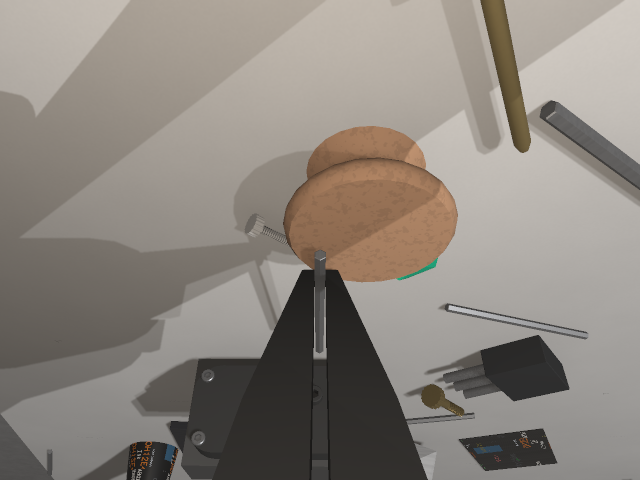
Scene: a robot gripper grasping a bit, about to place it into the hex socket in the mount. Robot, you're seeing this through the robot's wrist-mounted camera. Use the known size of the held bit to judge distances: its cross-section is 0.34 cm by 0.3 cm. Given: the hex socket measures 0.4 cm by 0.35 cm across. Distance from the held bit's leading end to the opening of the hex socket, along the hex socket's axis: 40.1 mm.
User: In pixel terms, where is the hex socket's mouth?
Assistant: x=313, y=393
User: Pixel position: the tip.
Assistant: x=319, y=349
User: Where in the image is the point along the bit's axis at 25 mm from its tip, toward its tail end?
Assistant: x=319, y=323
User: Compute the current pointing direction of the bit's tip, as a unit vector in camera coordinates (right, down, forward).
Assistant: [0.00, 0.54, 0.84]
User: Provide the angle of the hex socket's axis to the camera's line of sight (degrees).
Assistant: 22
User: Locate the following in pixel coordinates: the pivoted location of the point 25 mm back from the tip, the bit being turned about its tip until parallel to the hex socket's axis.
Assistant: x=319, y=316
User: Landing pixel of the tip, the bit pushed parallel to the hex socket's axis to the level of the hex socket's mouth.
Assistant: x=319, y=390
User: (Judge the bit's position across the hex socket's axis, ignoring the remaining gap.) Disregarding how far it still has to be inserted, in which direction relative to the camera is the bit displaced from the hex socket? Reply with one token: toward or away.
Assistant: away
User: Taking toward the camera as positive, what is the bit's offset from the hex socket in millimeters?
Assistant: -1.2 mm
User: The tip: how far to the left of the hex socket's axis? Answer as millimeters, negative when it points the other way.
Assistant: -2.5
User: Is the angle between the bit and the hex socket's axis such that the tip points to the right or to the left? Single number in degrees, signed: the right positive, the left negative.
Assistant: 0
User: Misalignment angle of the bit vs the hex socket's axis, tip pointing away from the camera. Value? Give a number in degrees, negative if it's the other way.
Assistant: 6
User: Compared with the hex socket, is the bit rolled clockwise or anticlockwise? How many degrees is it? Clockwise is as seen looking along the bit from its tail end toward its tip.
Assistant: Unclear from this view: probably between 9° clockwise and 22° anticlockwise. A closer look or another angle would help.
